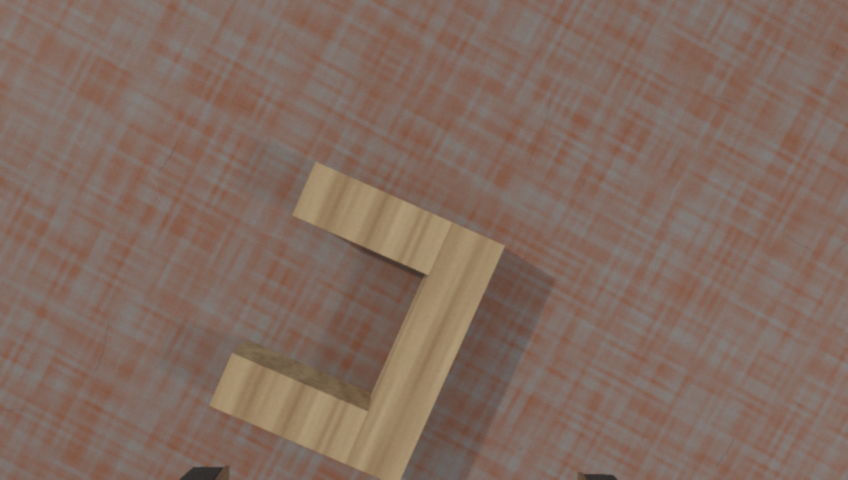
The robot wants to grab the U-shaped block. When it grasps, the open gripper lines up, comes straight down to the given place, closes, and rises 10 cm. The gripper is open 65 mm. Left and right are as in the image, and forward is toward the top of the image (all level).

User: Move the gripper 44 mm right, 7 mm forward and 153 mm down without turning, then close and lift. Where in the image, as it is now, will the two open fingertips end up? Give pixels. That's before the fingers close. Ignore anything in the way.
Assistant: (435, 313) and (592, 317)

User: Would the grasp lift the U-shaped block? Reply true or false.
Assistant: false
